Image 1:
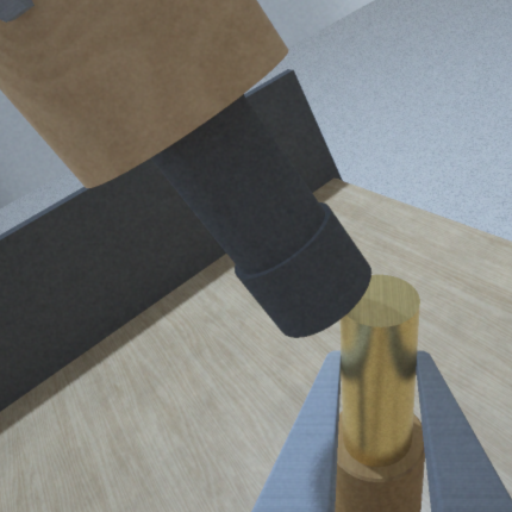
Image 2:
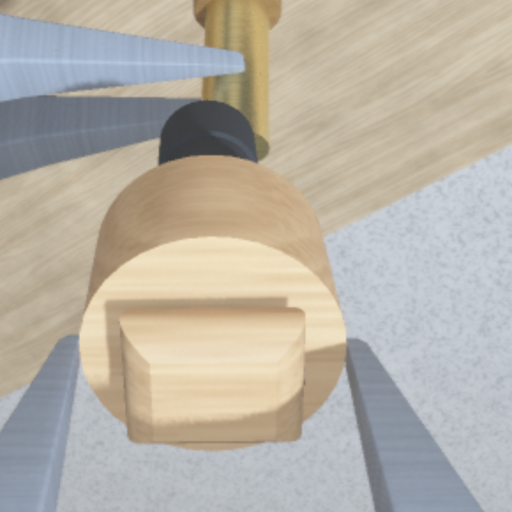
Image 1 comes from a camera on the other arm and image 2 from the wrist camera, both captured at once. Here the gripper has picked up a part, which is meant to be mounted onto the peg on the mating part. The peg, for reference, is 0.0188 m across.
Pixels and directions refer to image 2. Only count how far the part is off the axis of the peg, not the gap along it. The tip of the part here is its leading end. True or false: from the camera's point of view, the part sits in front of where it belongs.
True
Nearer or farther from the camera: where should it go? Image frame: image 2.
farther
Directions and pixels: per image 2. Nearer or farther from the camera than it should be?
nearer
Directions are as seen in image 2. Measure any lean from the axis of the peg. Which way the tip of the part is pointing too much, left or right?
It points too much to the left.
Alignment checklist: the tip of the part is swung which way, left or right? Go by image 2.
left
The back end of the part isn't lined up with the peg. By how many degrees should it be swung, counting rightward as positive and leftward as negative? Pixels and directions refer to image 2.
-2°
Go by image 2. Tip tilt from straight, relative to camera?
31° away from the camera.
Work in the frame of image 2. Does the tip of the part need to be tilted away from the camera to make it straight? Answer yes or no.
no
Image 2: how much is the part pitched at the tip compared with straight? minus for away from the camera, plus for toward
-31°
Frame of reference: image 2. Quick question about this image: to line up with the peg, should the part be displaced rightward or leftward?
It should be displaced rightward.
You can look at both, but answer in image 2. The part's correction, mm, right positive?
6.9 mm
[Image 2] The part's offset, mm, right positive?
-6.9 mm
